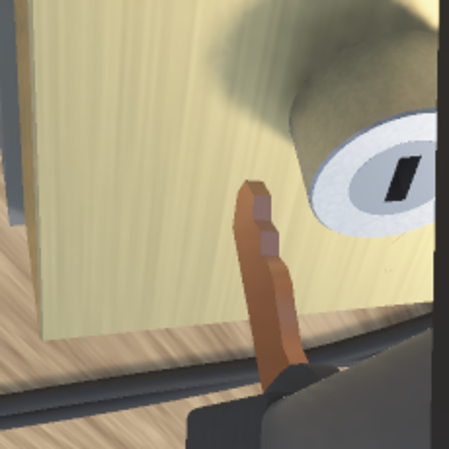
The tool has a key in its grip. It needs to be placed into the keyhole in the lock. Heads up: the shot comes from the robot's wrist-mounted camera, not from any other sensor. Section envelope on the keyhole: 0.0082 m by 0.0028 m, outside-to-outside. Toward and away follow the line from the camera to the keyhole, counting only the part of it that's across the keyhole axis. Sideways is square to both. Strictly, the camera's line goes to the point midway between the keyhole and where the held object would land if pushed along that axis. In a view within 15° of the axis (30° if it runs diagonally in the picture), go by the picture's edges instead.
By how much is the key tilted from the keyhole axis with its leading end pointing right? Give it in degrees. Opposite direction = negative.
2
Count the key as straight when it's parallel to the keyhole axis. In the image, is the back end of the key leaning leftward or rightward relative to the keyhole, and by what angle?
Leftward, 2°
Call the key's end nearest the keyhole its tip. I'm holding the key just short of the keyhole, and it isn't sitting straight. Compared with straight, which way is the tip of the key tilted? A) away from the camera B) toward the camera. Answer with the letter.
B
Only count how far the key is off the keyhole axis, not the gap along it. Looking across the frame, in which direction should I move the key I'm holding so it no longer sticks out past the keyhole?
To the right.
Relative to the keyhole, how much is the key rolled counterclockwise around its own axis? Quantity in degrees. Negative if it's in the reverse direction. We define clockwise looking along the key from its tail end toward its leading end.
-15
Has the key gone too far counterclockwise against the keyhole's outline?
No
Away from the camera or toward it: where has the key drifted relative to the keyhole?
Toward it
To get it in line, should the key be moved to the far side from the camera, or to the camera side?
To the far side from the camera, 20 mm.
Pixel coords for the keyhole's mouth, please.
(402, 179)
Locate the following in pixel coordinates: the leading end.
(250, 186)
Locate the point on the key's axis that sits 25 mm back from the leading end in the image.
(286, 378)
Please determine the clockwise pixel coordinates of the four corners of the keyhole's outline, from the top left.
(399, 157), (421, 155), (405, 199), (383, 202)
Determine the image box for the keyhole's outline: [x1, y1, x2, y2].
[383, 155, 421, 202]
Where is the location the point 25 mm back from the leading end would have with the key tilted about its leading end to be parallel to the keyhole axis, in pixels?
(292, 368)
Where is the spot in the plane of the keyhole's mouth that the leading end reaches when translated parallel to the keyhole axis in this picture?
(235, 125)
